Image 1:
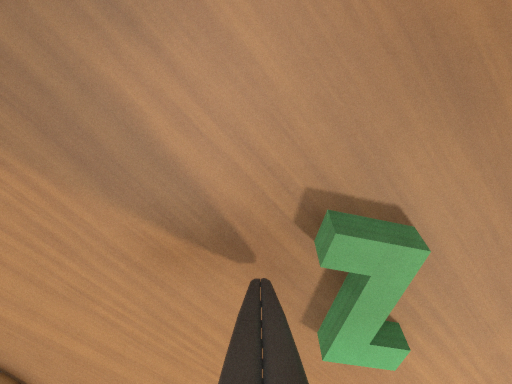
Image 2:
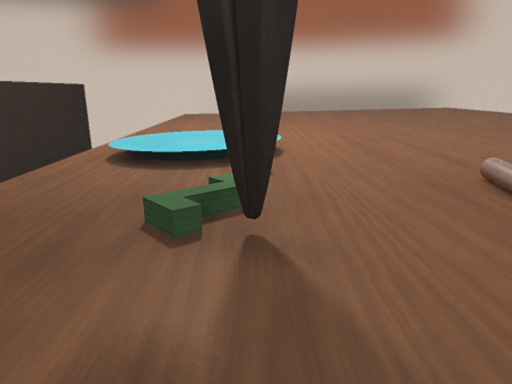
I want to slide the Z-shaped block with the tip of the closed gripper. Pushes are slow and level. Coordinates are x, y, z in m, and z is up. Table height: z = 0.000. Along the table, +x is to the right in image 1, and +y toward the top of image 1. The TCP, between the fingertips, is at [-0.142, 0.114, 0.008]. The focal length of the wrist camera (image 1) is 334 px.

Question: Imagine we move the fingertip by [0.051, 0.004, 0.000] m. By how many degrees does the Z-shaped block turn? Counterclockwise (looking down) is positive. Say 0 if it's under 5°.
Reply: -20

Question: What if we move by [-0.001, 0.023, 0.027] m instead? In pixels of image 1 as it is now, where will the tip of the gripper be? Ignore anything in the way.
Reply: [260, 291]

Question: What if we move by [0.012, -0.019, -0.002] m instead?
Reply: [286, 306]
